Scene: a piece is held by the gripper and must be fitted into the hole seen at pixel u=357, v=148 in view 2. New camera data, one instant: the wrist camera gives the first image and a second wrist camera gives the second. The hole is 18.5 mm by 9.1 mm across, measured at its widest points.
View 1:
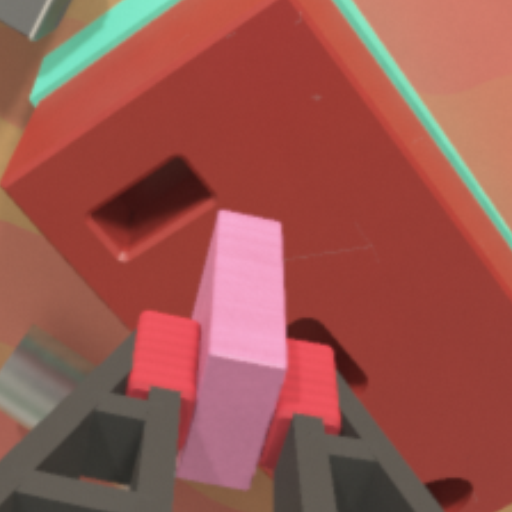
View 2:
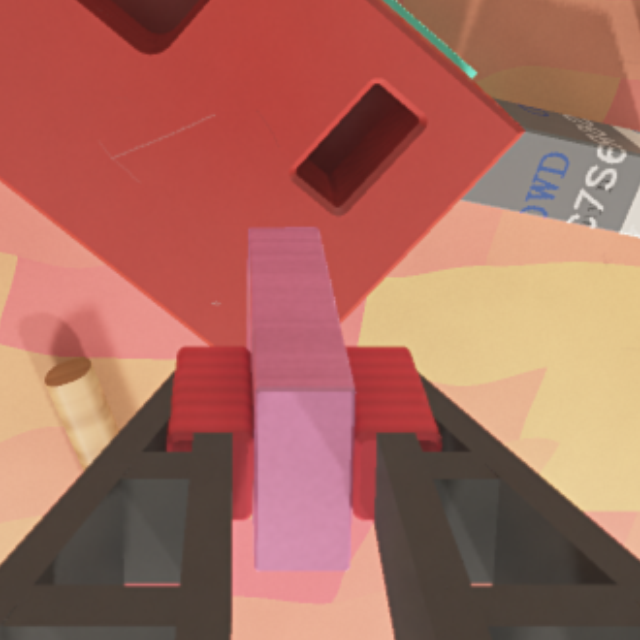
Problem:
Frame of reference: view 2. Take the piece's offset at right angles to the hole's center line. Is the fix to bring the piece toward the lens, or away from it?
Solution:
Toward the lens, 5.6 mm.
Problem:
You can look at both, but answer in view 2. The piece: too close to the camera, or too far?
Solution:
Too far
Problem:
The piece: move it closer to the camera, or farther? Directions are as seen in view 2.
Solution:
Closer
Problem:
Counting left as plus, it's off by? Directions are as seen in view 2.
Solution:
14.1 mm
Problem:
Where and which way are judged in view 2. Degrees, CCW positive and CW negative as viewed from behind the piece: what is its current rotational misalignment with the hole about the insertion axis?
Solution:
41°
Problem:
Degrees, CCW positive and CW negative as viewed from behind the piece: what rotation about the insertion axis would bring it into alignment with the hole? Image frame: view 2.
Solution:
-41°
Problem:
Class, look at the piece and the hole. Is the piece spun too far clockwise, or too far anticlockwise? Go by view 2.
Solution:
anticlockwise
